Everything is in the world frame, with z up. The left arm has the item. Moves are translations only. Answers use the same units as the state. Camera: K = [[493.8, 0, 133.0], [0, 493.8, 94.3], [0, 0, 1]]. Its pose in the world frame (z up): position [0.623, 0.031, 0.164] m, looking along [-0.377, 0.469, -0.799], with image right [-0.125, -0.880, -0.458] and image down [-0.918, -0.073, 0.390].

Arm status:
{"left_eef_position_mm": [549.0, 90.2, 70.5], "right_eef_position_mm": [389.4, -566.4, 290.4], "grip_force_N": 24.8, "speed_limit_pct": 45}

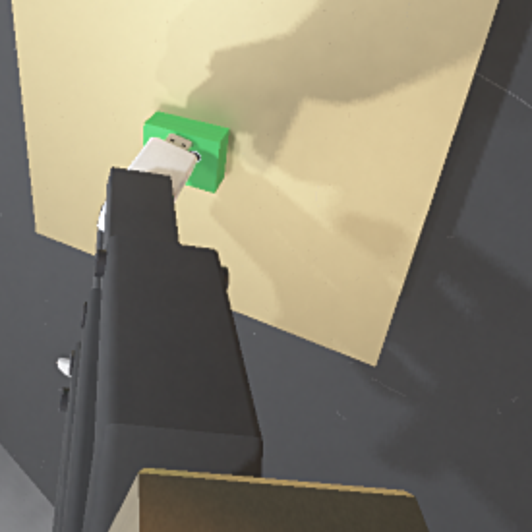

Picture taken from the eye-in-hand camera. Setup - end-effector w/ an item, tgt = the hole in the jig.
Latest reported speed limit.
45%
